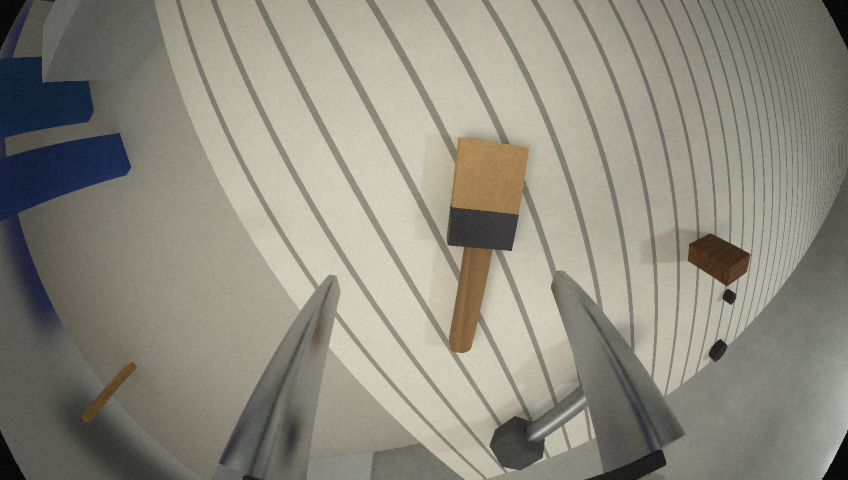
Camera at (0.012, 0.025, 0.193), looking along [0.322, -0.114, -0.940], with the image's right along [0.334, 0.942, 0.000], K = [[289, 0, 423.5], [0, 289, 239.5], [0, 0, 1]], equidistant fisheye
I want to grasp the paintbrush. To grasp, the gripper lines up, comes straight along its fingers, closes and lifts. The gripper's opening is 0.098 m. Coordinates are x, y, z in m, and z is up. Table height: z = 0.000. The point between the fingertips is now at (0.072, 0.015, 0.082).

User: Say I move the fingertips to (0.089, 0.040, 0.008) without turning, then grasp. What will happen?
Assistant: It's held firmly, and lifts cleanly.
